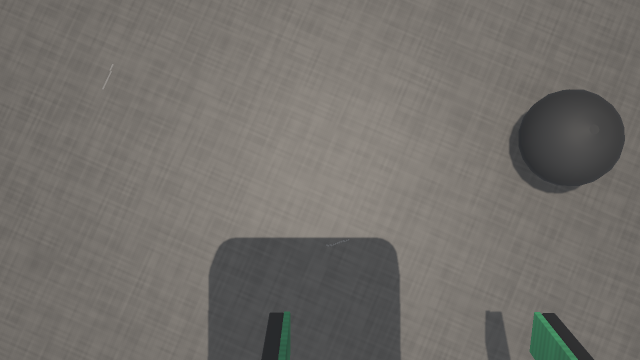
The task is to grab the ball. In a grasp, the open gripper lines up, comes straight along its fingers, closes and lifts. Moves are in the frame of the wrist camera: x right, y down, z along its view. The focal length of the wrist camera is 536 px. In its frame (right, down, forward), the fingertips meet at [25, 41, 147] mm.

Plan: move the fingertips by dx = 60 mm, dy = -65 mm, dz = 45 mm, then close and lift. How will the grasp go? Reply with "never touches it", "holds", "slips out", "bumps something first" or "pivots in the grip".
holds

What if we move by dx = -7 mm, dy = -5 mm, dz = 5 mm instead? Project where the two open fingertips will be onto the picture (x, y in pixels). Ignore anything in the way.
[265, 310] and [498, 310]

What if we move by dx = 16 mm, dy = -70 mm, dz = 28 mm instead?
[344, 92] and [547, 92]

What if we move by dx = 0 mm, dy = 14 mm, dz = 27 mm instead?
[295, 351] and [498, 351]

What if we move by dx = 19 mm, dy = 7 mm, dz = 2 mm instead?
[358, 354] and [596, 354]

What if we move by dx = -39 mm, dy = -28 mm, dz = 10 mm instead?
[159, 225] and [385, 226]
